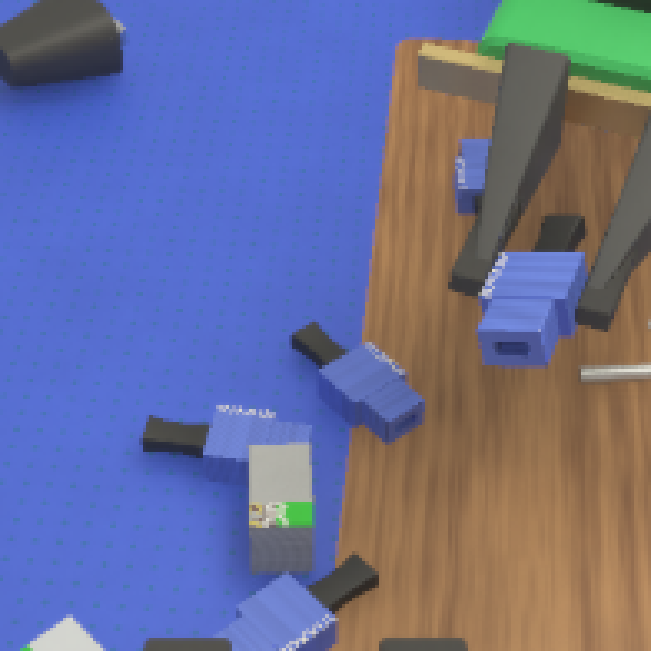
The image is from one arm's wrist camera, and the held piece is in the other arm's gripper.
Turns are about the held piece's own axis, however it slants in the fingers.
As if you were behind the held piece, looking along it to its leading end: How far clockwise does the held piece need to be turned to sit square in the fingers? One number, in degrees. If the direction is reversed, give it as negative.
-16.3

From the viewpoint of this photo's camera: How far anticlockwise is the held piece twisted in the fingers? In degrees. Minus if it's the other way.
16.3
